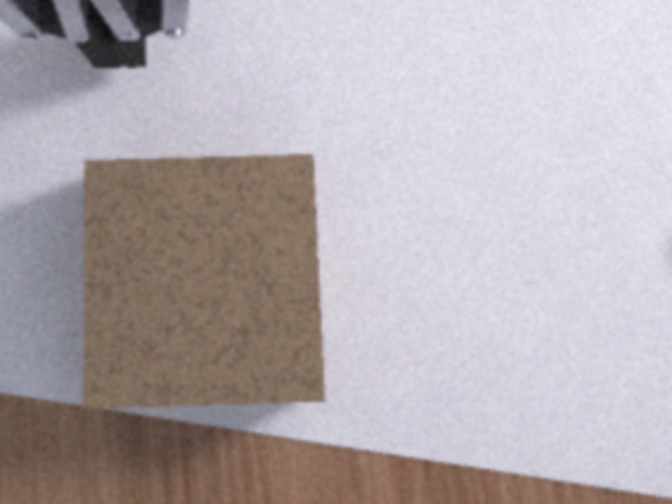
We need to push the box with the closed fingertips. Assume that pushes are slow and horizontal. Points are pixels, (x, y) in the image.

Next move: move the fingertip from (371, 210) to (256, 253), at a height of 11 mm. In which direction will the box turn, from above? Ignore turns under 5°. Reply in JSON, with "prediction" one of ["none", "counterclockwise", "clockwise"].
{"prediction": "none"}
